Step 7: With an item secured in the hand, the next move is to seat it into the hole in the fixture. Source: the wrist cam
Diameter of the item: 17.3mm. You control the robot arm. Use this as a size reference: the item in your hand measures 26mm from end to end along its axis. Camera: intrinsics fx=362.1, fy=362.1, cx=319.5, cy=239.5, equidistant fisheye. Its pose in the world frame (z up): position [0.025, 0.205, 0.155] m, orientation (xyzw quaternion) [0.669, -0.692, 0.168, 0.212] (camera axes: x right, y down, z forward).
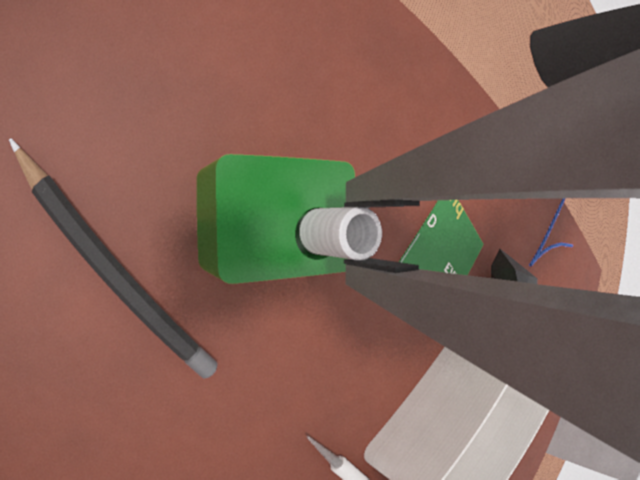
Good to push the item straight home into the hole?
Yes. It's lined up and straight, so slide it straight in.
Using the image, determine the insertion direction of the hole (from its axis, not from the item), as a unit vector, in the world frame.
[0.00, 0.00, -1.00]
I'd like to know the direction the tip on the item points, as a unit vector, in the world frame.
[0.00, 0.00, -1.00]
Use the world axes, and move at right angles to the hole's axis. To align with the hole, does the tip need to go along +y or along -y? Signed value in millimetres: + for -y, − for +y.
0.7
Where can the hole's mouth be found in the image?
x=318, y=233
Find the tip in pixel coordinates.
x=319, y=231
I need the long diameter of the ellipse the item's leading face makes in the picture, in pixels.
45 px
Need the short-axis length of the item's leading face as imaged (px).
38 px
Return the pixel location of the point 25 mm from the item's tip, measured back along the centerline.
x=359, y=233
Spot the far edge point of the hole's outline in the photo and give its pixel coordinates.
x=340, y=235
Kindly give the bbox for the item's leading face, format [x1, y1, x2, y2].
[300, 208, 338, 253]
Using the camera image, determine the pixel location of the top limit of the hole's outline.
x=320, y=207
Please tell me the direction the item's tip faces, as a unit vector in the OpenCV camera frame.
[-0.52, -0.05, 0.85]
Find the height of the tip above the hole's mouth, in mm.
2.2 mm
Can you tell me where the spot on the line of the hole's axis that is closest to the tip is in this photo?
x=321, y=233
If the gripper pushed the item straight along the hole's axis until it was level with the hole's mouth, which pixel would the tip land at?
x=316, y=231
